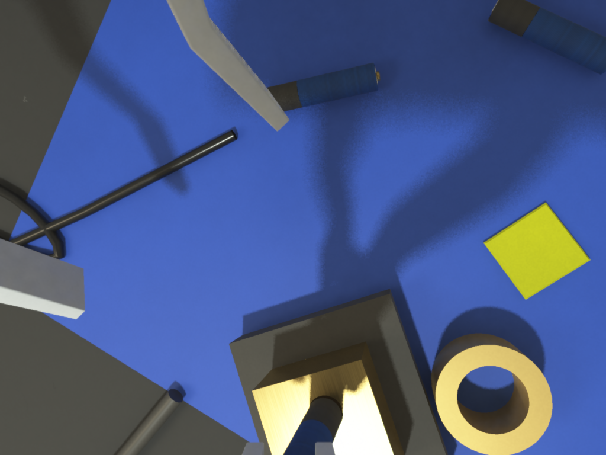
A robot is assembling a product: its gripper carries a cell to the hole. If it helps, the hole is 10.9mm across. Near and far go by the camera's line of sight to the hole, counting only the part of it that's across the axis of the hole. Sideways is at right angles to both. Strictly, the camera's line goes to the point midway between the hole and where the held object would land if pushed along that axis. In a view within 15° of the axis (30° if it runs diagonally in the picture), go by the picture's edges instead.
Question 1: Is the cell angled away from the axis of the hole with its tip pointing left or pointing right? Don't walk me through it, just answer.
Right
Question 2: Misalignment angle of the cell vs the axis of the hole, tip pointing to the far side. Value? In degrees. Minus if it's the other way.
-6
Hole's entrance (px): (325, 413)
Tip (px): (325, 414)
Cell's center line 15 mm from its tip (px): (312, 440)
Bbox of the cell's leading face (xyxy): [309, 398, 341, 430]
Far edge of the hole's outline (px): (319, 429)
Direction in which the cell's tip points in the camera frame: [0.27, -0.06, 0.96]
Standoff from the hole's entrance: 0.7 mm
